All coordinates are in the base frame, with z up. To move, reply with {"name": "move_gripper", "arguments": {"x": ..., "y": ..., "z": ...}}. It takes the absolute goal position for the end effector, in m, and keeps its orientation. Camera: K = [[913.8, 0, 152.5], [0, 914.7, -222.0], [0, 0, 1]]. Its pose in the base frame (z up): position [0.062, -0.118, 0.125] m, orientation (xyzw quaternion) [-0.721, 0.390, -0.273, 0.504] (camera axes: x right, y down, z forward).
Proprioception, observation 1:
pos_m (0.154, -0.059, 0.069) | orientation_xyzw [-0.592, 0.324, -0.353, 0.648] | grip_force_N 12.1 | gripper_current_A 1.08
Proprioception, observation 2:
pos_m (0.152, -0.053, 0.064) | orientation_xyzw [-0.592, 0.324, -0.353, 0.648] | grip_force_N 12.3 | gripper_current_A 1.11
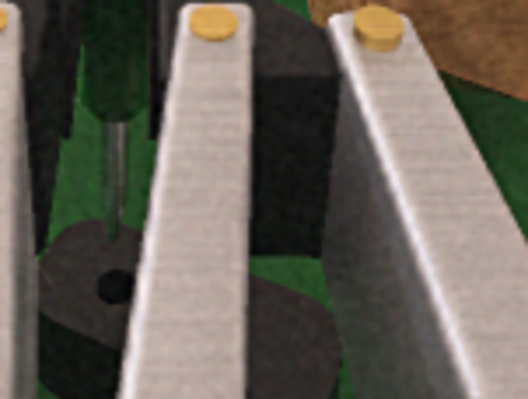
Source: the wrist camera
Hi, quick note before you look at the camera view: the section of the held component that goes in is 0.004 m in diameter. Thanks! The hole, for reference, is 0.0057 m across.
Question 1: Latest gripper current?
1.11 A
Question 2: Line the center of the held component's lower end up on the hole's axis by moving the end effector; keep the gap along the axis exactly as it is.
{"name": "move_gripper", "arguments": {"x": 0.155, "y": -0.052, "z": 0.064}}
